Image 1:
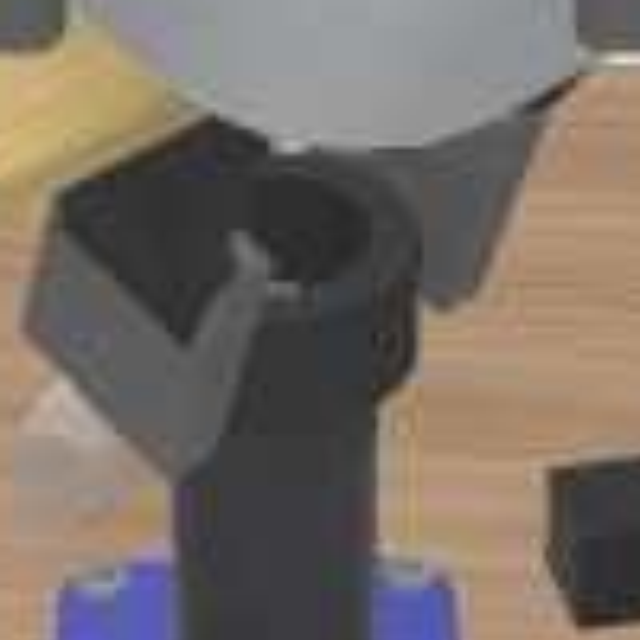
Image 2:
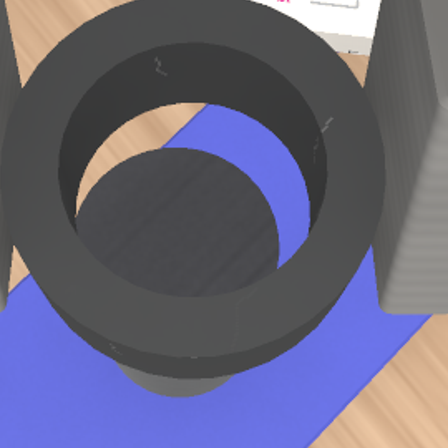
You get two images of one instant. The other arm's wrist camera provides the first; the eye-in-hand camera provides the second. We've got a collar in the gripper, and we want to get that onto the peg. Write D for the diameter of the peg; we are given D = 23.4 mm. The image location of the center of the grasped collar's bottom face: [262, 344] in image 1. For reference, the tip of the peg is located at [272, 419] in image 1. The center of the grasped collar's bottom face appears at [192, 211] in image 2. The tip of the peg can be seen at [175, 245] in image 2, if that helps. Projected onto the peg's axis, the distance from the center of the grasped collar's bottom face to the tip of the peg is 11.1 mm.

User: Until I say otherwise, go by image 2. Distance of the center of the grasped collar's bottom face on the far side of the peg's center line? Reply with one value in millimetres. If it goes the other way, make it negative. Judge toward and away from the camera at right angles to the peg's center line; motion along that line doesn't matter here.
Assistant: +0.5
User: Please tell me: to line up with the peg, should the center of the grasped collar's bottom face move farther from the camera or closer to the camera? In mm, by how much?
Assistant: Closer, 0.5 mm
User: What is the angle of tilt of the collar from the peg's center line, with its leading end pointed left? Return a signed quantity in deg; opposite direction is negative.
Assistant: 0.0
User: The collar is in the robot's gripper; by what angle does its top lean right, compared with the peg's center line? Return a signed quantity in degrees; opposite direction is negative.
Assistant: 0.0
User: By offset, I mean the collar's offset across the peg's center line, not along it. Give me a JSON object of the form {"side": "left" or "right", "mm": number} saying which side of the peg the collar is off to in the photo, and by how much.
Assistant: {"side": "right", "mm": 2.0}
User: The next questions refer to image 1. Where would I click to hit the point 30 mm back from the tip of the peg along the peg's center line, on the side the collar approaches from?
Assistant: [269, 184]
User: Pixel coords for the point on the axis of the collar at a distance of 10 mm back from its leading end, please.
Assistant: [261, 265]
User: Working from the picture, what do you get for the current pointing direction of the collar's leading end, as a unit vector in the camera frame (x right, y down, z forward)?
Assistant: [0.01, 0.91, 0.42]
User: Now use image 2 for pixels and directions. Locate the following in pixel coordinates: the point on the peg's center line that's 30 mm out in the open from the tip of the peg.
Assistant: [169, 153]
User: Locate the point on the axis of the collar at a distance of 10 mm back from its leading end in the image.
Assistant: [192, 180]
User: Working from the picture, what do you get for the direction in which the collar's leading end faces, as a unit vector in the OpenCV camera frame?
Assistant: [0.00, 0.25, 0.97]
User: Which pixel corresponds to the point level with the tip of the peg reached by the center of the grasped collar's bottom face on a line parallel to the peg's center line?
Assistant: [192, 240]
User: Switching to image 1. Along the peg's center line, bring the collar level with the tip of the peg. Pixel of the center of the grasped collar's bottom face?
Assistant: [263, 429]
